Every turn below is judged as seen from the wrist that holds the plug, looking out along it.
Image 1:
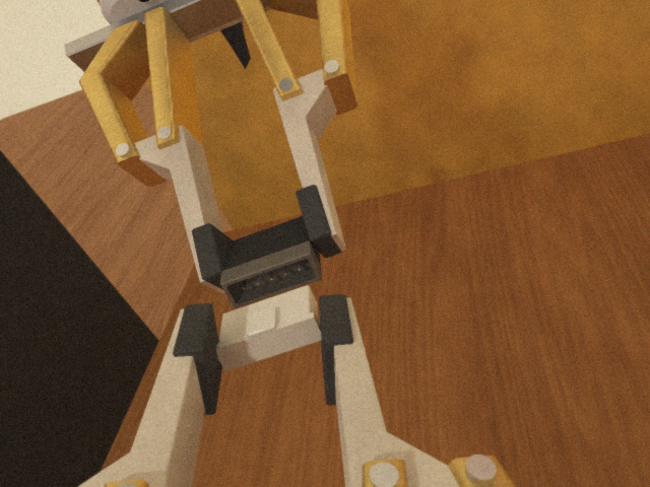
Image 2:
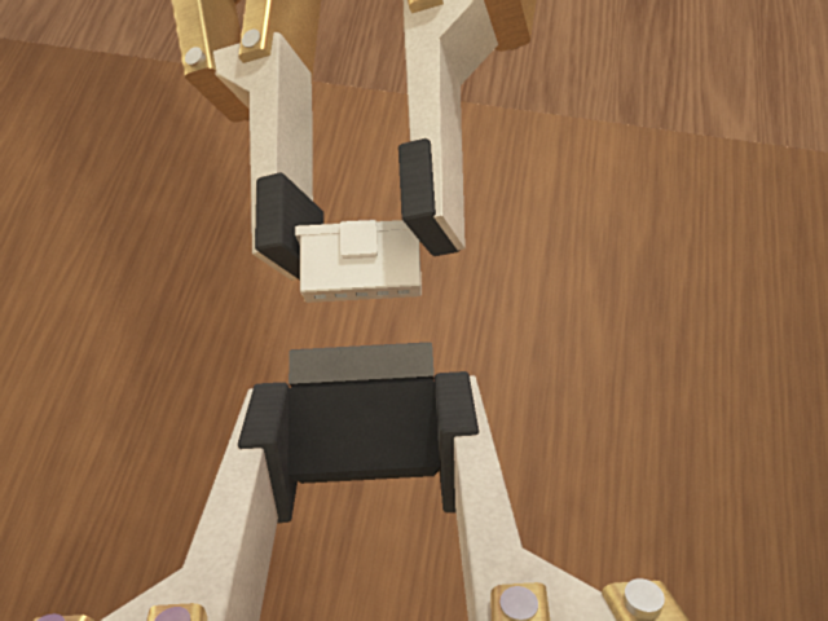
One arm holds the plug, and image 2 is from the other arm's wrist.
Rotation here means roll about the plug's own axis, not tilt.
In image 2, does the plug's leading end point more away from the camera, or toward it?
Toward
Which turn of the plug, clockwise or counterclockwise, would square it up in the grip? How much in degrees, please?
18° clockwise
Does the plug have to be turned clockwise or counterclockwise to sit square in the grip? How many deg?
18° clockwise
